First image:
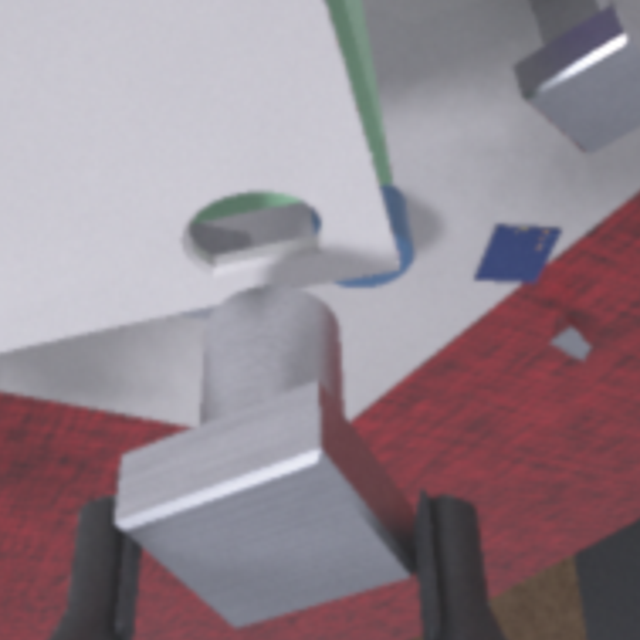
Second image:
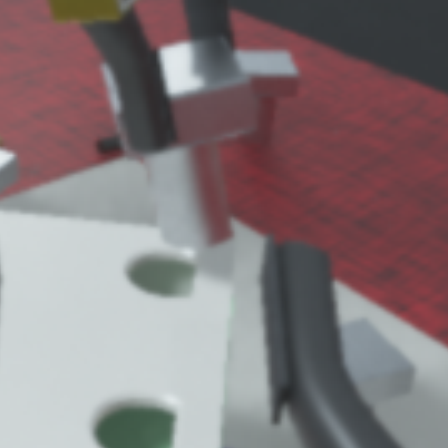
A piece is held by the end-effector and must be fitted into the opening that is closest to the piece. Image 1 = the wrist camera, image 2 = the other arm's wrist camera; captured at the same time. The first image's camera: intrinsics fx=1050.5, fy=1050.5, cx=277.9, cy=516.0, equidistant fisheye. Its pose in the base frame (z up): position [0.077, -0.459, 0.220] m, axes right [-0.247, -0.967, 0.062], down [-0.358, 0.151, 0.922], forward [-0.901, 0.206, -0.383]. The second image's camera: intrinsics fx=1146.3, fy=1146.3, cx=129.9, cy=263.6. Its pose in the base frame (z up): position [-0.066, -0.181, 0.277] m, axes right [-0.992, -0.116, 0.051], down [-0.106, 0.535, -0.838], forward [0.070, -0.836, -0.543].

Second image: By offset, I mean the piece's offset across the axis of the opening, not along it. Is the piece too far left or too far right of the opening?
right
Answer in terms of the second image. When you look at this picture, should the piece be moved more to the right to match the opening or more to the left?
left
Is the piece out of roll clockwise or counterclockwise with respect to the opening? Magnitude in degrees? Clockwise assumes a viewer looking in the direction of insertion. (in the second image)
counterclockwise, 14°
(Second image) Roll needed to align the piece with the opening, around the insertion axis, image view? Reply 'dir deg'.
cw 14
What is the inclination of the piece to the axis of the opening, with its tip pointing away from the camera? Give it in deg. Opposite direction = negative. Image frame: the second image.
-1
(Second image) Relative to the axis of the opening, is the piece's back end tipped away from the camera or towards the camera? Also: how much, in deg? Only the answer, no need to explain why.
away, 1°
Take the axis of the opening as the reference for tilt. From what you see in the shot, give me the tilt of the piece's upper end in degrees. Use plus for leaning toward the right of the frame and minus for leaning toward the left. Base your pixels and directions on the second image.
-15°
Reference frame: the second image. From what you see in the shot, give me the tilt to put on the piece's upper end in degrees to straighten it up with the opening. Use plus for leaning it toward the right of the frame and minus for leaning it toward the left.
15°
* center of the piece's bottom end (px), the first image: (272, 336)
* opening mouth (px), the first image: (256, 239)
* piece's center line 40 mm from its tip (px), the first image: (272, 539)
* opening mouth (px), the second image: (170, 271)
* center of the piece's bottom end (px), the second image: (203, 226)
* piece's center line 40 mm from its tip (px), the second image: (173, 79)
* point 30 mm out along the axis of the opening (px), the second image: (179, 168)
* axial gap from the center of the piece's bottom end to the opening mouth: 0.0144 m
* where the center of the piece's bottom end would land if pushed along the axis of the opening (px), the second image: (198, 274)
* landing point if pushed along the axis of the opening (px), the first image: (267, 263)
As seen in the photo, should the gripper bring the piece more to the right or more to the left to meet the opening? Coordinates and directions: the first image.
It should bring it more to the left.
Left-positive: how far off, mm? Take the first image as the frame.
-1.6 mm
